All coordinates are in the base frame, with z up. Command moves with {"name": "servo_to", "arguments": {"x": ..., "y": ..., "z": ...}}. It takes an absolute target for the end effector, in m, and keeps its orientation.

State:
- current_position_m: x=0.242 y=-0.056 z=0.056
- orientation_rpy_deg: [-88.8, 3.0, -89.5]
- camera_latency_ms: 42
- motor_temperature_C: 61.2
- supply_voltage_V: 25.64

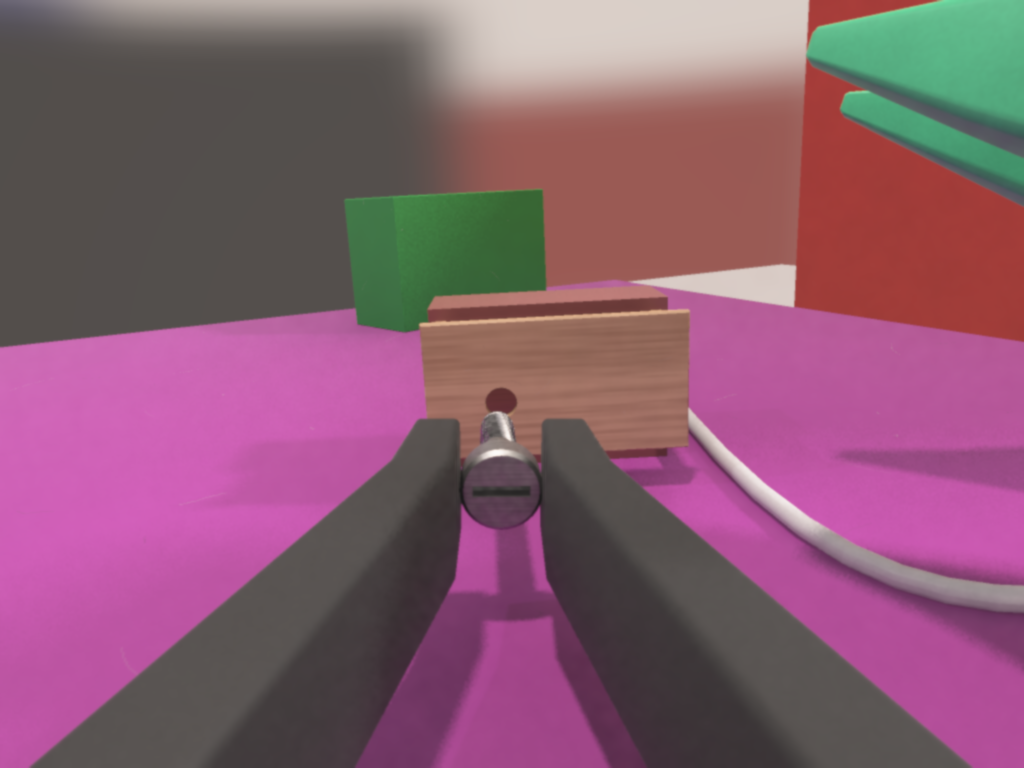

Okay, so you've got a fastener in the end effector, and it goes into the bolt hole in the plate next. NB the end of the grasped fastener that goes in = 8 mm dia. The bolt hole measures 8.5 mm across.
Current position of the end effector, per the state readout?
x=0.242 y=-0.056 z=0.056
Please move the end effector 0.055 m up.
{"name": "servo_to", "arguments": {"x": 0.242, "y": -0.056, "z": 0.111}}
